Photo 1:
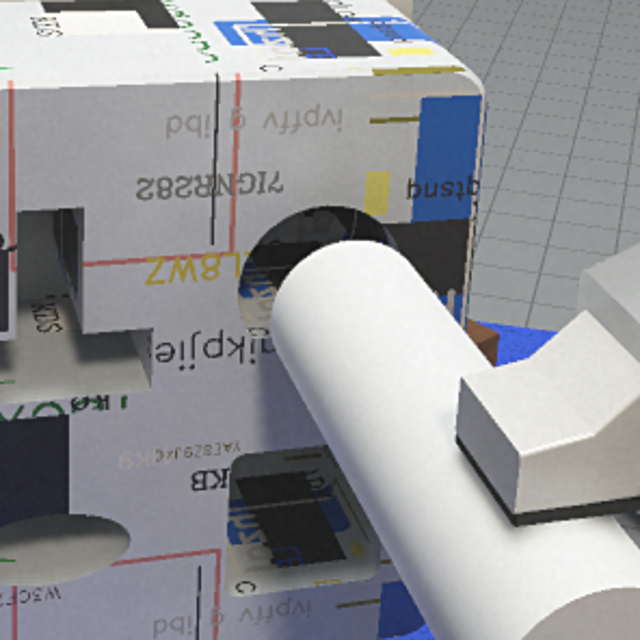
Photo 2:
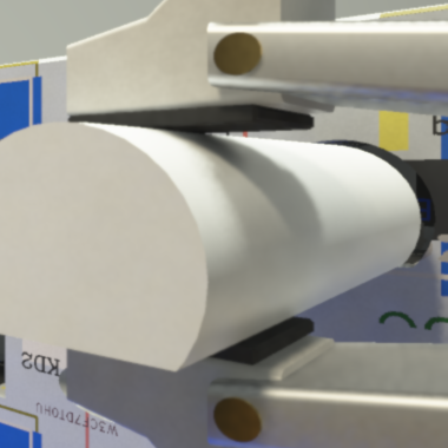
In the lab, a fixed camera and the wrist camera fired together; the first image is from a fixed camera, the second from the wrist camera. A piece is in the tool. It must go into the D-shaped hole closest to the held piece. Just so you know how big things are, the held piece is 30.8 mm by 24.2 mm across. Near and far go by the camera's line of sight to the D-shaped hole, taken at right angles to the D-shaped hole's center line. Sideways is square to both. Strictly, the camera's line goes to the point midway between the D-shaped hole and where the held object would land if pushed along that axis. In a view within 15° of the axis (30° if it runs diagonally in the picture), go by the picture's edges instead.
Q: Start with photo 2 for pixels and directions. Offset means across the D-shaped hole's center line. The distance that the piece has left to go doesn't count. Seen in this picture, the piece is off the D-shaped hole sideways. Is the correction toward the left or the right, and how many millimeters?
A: Toward the left, 1.3 mm
